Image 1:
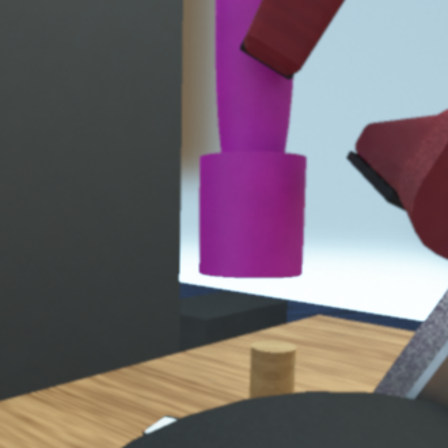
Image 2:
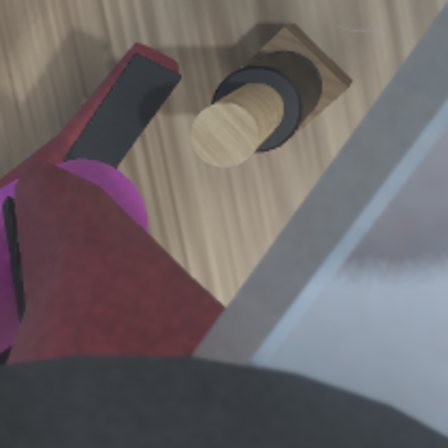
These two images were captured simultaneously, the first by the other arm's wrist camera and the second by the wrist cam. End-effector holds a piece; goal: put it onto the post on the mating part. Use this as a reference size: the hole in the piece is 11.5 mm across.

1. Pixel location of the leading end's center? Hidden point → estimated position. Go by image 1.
(250, 274)
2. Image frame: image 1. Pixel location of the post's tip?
(273, 346)
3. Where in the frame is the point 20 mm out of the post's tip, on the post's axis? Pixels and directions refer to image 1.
(277, 260)
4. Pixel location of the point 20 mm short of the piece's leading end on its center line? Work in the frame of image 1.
(252, 168)
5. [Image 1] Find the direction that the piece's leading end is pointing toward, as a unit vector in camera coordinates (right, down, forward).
[-0.01, 0.99, 0.15]
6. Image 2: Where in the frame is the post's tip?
(223, 135)
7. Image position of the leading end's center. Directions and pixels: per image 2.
(84, 222)
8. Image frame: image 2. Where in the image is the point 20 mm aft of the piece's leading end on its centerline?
(46, 245)
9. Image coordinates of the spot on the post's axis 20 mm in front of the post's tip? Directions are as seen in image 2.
(201, 153)
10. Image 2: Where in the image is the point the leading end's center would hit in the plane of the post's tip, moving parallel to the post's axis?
(116, 199)
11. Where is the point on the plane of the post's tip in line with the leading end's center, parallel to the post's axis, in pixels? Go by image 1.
(246, 371)
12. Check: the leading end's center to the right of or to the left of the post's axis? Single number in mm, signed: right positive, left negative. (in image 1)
-5.5
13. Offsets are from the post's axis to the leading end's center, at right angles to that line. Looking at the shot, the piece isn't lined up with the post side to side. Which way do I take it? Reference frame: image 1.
Right
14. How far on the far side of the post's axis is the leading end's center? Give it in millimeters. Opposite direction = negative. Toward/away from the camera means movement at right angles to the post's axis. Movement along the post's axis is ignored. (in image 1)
-20.4
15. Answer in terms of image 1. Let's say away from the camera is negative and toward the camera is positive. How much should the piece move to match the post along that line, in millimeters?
-20.4 mm
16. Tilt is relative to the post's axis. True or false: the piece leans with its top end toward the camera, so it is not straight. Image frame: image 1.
False
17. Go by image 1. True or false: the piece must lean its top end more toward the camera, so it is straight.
True
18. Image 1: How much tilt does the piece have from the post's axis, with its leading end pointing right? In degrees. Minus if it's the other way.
0.8
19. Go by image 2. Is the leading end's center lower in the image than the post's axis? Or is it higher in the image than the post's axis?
Lower
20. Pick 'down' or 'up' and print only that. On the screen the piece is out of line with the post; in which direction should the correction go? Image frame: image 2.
up
